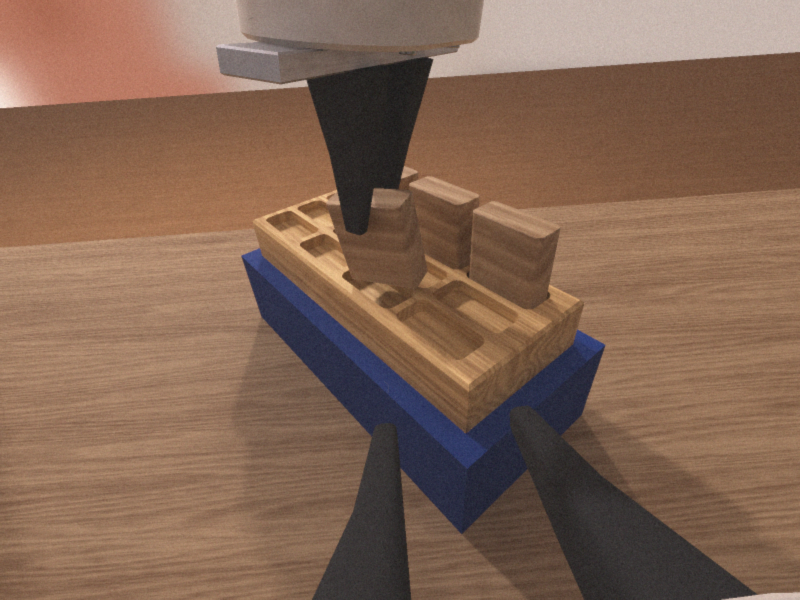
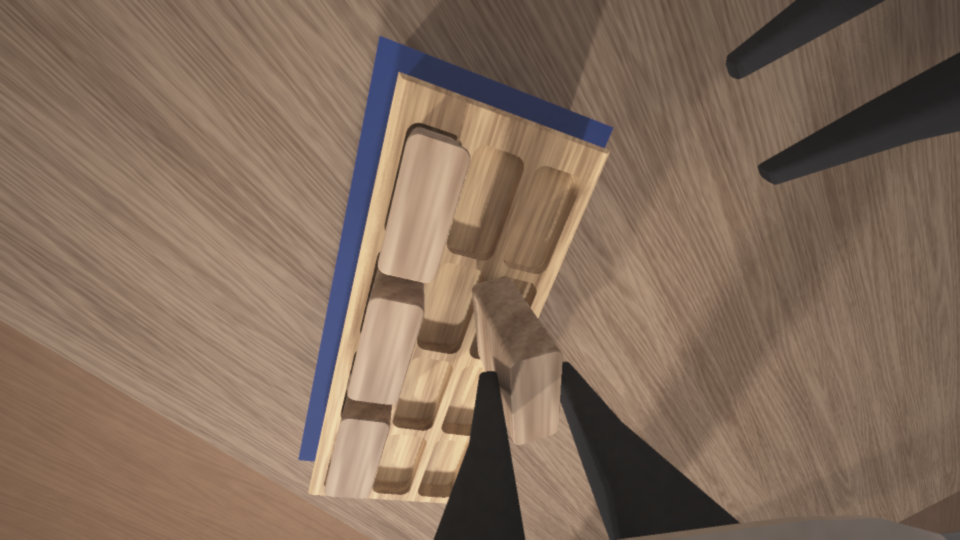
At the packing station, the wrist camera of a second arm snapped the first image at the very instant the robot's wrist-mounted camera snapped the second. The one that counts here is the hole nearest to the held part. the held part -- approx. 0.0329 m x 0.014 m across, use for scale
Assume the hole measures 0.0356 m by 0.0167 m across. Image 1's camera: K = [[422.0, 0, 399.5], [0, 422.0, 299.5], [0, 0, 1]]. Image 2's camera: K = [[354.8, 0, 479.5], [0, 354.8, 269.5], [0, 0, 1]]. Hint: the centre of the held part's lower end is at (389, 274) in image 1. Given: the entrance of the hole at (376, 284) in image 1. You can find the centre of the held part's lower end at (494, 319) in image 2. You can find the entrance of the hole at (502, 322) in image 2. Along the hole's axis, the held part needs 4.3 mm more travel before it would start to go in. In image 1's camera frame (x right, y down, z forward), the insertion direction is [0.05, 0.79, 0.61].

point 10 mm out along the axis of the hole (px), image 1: (374, 265)
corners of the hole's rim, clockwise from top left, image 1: (338, 275), (367, 261), (417, 293), (386, 311)
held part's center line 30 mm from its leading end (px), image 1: (372, 214)
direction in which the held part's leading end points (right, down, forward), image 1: [0.20, 0.74, 0.65]
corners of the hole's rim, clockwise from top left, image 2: (497, 274), (540, 284), (507, 364), (466, 357)
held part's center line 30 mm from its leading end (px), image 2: (526, 381)
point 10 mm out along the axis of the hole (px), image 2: (508, 337)
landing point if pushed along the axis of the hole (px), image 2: (491, 312)
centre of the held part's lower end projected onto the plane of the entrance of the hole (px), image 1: (389, 282)

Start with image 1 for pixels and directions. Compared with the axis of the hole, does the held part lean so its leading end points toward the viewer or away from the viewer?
away

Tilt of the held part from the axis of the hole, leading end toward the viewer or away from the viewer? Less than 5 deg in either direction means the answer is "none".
none

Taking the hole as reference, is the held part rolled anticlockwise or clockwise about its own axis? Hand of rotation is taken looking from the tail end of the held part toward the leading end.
anticlockwise

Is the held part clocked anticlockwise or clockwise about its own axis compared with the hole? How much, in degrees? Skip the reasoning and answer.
anticlockwise, 24 deg

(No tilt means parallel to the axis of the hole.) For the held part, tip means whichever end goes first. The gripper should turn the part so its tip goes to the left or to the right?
So the tip goes to the left.

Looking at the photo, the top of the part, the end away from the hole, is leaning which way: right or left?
left
